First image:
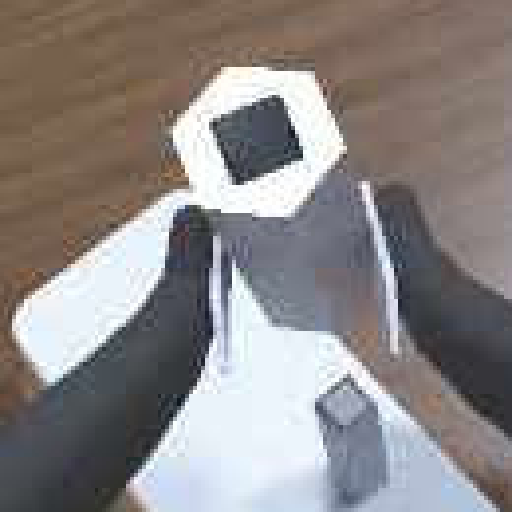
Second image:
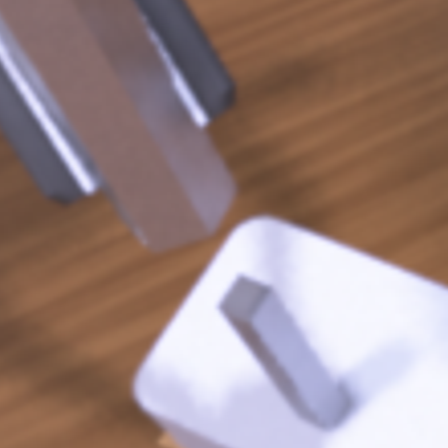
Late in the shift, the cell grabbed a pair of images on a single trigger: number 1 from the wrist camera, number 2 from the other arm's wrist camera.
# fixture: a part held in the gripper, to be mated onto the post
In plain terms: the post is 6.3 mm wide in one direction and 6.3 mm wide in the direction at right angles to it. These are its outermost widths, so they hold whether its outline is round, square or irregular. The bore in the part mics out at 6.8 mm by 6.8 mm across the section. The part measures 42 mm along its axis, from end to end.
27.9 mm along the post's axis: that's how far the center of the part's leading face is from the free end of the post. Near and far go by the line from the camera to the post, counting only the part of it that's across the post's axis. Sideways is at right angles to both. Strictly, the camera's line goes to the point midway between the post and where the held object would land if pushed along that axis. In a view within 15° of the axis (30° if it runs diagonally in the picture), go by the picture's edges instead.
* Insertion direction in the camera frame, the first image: [0.09, 0.56, 0.82]
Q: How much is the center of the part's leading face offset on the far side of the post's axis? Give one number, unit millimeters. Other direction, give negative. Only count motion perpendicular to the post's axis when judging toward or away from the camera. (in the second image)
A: -6
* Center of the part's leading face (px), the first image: (313, 275)
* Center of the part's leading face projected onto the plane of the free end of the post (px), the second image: (261, 321)
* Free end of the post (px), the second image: (241, 294)
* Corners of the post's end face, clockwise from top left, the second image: (237, 273), (266, 285), (246, 315), (217, 302)
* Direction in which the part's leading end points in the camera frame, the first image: [0.12, 0.45, 0.89]
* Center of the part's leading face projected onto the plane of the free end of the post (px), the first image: (332, 362)
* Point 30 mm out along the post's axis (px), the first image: (325, 315)
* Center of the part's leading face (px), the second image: (181, 208)
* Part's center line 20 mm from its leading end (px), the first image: (290, 220)
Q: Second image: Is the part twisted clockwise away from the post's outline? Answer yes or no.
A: Yes
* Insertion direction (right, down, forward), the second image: [0.22, 0.41, 0.89]
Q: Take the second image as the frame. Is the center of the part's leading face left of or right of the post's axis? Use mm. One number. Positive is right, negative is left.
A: 0
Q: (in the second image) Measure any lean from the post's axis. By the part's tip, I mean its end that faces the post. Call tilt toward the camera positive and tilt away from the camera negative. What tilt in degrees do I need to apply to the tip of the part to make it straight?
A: -7°
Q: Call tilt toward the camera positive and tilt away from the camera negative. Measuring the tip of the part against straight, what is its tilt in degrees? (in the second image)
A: +7°
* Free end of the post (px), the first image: (344, 403)
